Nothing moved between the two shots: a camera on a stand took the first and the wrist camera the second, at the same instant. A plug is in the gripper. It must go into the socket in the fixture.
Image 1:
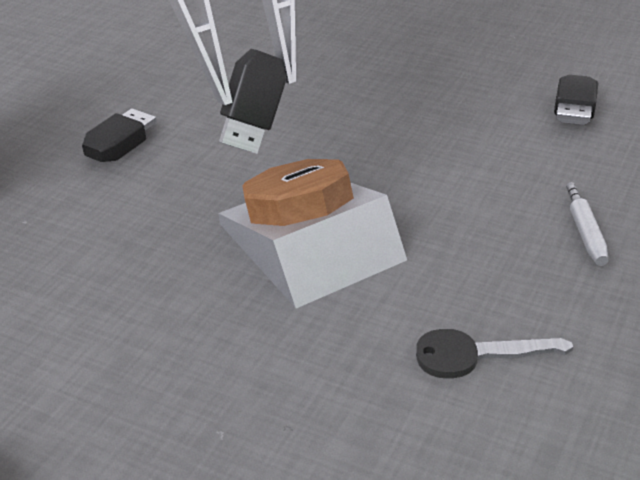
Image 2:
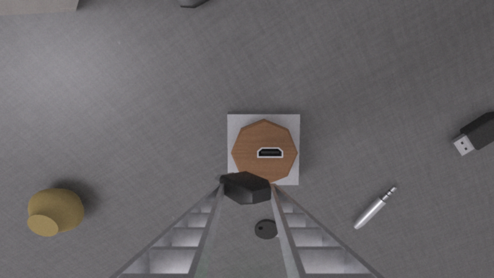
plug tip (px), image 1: (237, 147)
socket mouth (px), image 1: (301, 173)
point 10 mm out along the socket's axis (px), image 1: (295, 147)
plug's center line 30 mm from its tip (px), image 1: (263, 63)
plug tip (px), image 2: (225, 177)
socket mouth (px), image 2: (270, 152)
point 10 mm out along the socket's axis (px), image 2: (271, 155)
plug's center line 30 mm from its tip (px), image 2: (257, 193)
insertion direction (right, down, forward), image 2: [0.00, -0.12, 0.99]
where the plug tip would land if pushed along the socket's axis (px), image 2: (227, 168)
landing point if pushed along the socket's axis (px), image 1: (250, 201)
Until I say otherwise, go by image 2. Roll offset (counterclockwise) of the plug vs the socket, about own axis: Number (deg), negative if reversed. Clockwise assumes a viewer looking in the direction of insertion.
0
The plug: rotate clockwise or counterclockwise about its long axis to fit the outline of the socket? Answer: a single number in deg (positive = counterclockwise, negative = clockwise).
0
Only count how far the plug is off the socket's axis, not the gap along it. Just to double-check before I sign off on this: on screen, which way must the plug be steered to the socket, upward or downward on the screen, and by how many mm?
Upward, 10.1 mm
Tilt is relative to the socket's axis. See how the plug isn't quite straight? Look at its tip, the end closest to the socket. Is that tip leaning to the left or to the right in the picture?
Left
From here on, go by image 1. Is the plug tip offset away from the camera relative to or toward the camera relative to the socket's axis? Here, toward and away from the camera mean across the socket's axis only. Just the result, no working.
toward
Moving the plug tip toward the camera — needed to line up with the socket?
no
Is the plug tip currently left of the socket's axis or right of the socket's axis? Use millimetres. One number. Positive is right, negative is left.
-20.1
